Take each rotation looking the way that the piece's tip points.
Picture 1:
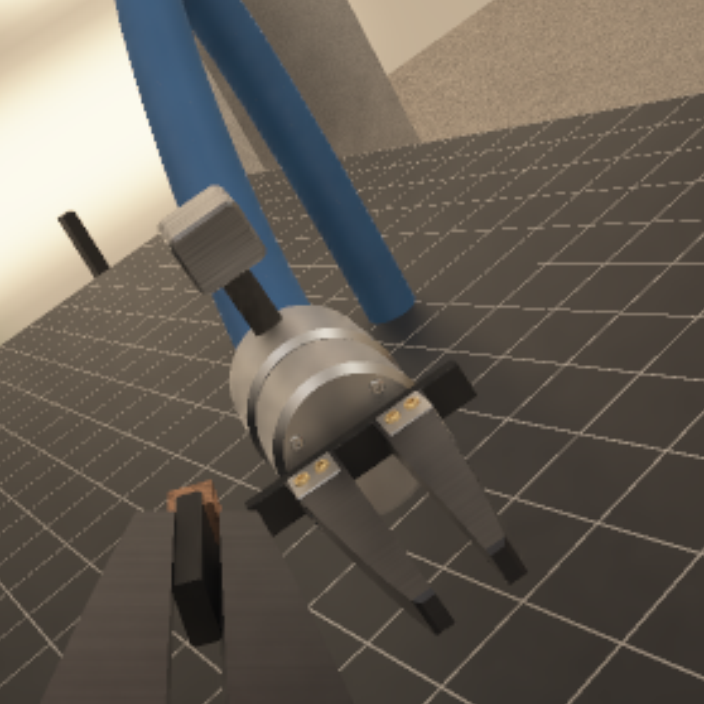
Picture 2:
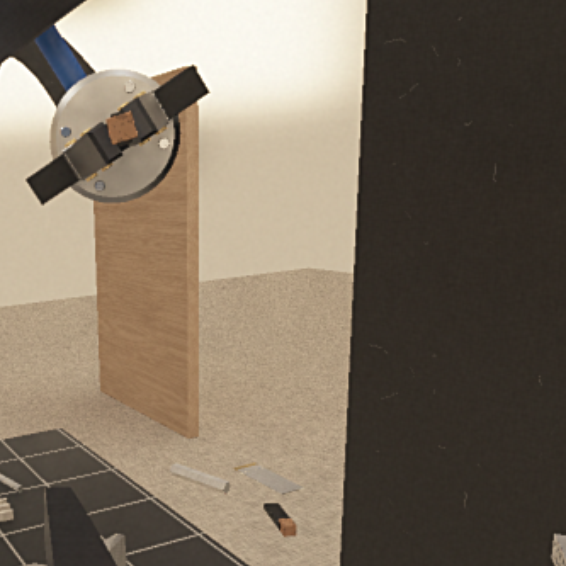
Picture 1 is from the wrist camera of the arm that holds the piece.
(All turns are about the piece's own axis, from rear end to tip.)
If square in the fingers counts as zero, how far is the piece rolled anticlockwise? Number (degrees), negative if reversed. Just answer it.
17
